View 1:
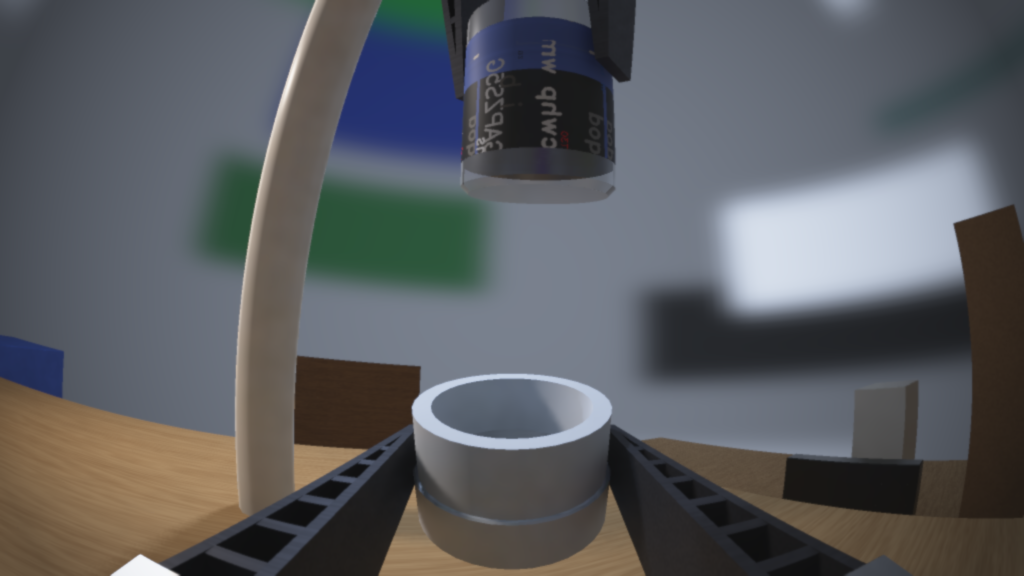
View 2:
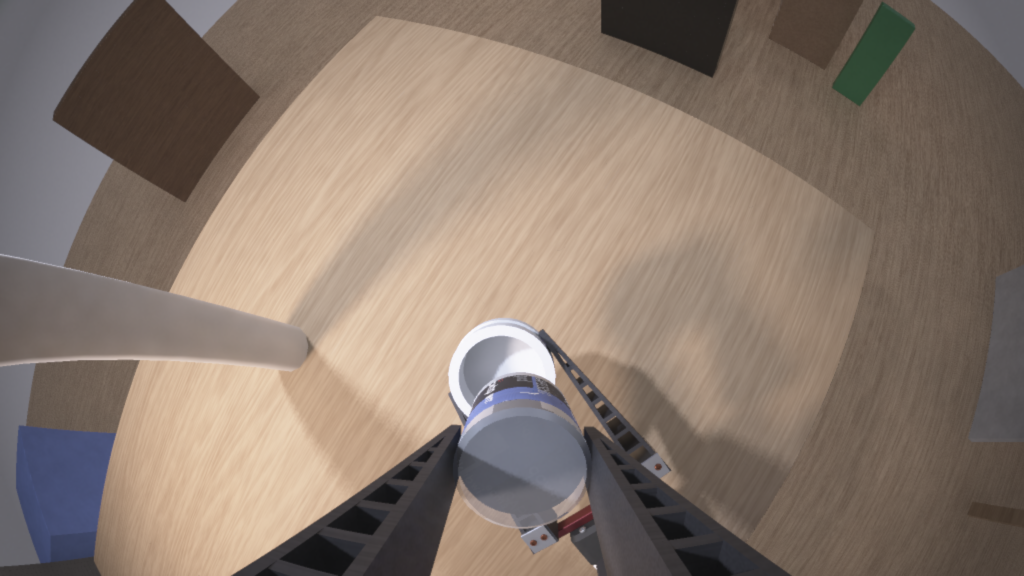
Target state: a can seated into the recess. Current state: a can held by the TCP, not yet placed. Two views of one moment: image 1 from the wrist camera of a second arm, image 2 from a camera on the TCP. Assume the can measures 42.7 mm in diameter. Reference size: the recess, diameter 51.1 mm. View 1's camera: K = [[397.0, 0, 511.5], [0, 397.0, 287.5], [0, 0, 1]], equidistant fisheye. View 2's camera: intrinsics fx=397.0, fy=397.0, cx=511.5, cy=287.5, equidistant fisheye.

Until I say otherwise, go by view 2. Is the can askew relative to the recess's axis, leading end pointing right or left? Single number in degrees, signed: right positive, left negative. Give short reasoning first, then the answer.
Leading end at (520, 418)
50 mm back along its center line: (522, 468)
If it were straight, that would be at (519, 469)
The difference has a component of 2.9 px right
At about 3.23 px/mm, that's 2.9 / 3.23 = 0.9 mm
Its rear end leans asin(0.9 / 50) = 1° that way, so its leading end points left
So: -1
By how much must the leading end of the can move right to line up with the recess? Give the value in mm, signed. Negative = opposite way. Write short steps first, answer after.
Leading end at (520, 418), recess at (501, 378)
Gap along the axis ≈ 62.8 mm
Pushed straight in, it lands at (520, 384)
Its miss has a component of 19.0 px right
Scale that way ≈ 1.71 px/mm
Offset = 19.0 / 1.71 = 11.1 mm
So: -11.1
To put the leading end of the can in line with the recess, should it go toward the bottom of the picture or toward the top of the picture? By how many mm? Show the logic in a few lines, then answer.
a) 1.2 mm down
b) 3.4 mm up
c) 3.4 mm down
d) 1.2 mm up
Leading end at (520, 418), recess at (501, 378)
Gap along the axis ≈ 62.8 mm
Pushed straight in, it lands at (520, 384)
Its miss has a component of 5.6 px toward the bottom of the picture
Scale that way ≈ 1.65 px/mm
Offset = 5.6 / 1.65 = 3.4 mm
So: b
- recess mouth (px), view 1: (512, 403)
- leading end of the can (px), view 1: (538, 195)
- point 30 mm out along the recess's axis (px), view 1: (512, 309)
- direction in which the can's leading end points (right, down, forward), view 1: [-0.02, 1.00, 0.09]
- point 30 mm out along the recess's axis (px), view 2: (498, 391)
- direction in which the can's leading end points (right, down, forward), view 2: [0.01, 0.01, 1.00]
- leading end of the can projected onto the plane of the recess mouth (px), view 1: (536, 414)
